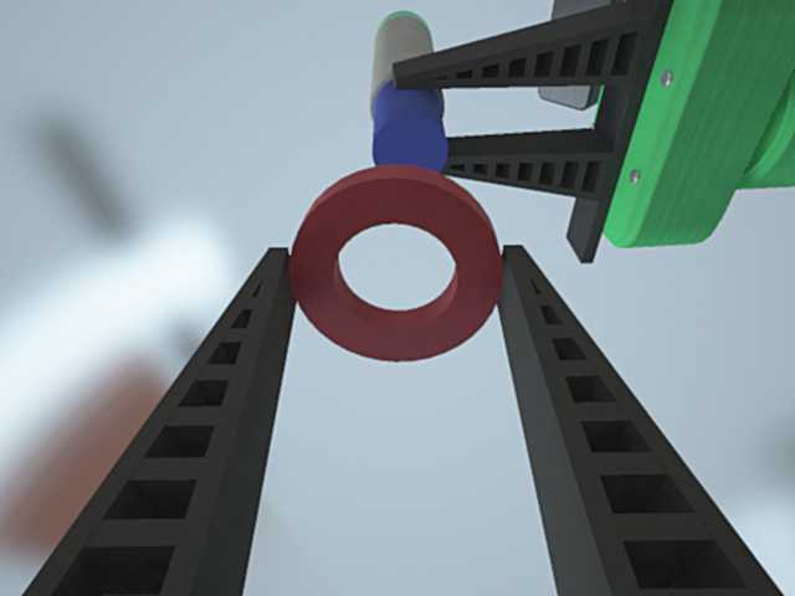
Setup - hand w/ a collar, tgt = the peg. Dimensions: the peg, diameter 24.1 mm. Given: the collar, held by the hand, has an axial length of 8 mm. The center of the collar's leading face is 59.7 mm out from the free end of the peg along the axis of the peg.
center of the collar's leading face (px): (397, 262)
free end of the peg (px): (409, 152)
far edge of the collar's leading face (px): (400, 341)
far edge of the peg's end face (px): (410, 186)
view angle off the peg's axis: 26°
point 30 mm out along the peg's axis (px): (412, 202)
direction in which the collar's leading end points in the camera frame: [0.05, -0.55, 0.84]
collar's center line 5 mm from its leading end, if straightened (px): (397, 276)
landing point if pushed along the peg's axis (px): (395, 145)
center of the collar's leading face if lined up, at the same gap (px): (417, 270)
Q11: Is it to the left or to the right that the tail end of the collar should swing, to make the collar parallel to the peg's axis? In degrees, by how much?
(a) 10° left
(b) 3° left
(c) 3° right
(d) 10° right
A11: c
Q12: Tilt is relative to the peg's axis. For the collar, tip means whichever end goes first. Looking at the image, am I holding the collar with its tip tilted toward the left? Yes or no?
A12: No
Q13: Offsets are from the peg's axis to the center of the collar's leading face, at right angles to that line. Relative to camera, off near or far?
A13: Near
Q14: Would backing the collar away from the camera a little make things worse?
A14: No
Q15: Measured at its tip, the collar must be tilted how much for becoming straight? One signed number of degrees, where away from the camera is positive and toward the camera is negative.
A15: -8°
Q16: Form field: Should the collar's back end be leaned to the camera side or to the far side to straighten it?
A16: The back end should be leaned 8° to the far side.
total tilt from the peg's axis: 9°
